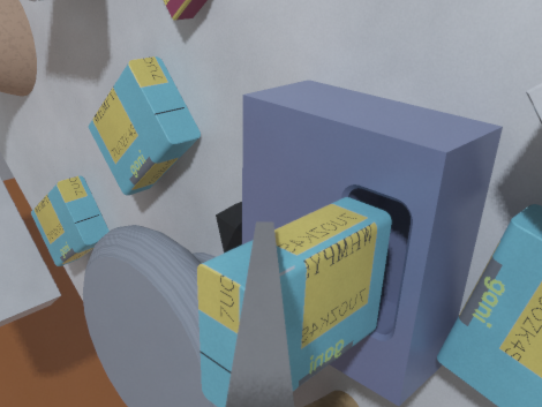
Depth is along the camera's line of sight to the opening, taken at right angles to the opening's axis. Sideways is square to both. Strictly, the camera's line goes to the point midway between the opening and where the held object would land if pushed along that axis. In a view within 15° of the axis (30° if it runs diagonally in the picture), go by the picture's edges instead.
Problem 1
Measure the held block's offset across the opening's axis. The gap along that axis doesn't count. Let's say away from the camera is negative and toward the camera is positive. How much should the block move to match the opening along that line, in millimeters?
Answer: +2.8 mm

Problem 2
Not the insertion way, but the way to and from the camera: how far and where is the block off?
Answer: 2.8 mm too far from the camera

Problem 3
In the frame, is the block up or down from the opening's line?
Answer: It's up from the line in the frame.
